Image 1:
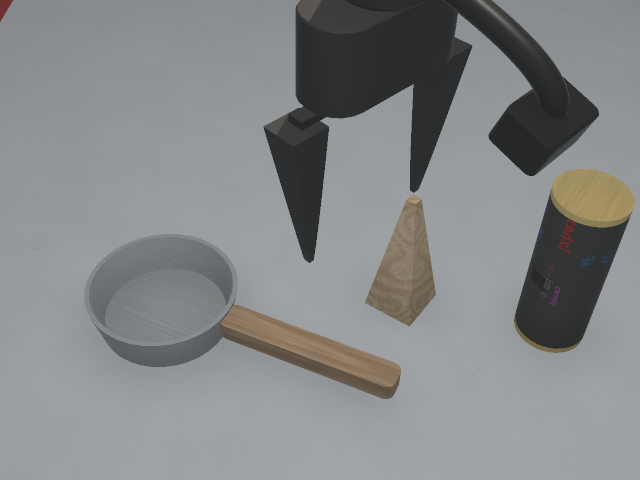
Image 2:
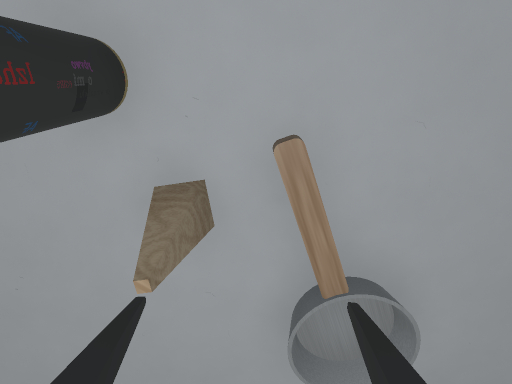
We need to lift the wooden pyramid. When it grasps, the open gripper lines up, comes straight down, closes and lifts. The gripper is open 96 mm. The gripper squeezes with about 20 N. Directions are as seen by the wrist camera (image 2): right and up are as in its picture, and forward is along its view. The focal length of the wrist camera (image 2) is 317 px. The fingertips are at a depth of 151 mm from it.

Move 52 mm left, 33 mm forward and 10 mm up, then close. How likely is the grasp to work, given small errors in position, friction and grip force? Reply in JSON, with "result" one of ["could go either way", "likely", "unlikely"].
{"result": "likely"}

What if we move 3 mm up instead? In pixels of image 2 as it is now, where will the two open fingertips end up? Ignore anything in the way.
(145, 292) and (347, 298)

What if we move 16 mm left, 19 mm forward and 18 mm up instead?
(128, 254) and (307, 259)

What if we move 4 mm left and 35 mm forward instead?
(160, 279) and (323, 284)

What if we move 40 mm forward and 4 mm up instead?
(168, 270) and (328, 275)

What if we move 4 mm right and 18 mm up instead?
(155, 260) and (356, 266)

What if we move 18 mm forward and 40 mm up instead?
(157, 211) and (337, 217)

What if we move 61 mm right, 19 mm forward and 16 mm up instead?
(273, 257) and (450, 262)
